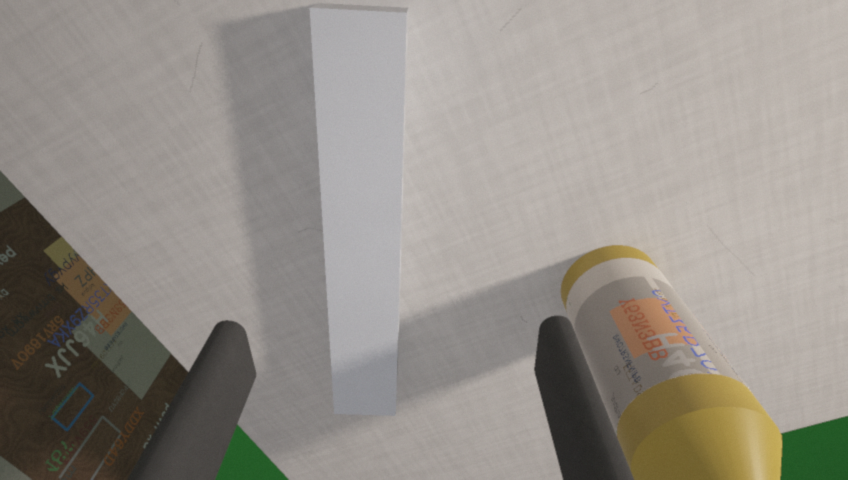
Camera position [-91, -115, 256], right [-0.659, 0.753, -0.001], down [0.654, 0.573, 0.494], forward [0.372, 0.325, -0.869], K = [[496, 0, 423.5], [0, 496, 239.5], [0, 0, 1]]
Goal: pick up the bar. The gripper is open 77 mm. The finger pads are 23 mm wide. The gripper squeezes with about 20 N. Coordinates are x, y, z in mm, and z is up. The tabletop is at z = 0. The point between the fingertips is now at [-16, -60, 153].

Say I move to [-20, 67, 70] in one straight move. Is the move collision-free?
No

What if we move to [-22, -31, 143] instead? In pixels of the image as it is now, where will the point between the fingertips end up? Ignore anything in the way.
[481, 363]
